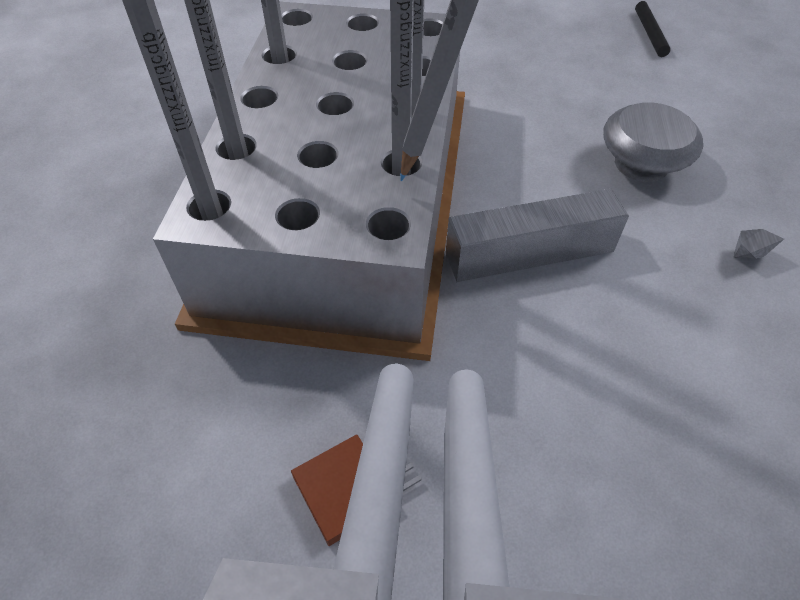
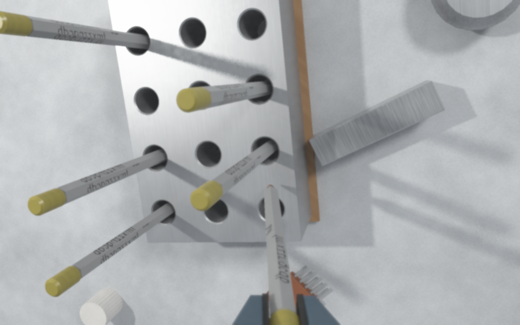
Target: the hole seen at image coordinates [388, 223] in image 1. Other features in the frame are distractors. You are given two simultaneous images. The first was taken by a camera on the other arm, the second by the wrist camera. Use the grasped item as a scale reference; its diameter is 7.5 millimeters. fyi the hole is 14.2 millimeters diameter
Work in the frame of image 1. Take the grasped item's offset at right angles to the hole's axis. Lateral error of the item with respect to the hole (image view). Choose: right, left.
Right

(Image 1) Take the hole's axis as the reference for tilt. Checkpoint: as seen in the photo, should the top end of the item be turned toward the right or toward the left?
left

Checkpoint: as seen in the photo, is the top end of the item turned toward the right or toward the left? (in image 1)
right

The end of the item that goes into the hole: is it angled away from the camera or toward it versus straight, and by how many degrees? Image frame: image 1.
Away from the camera, 6°

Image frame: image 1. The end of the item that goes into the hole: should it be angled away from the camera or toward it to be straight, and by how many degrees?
Toward the camera, 6°

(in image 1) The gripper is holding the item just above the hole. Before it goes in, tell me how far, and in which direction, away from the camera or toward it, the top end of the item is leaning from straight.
6 degrees, toward the camera

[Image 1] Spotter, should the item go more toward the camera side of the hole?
Yes
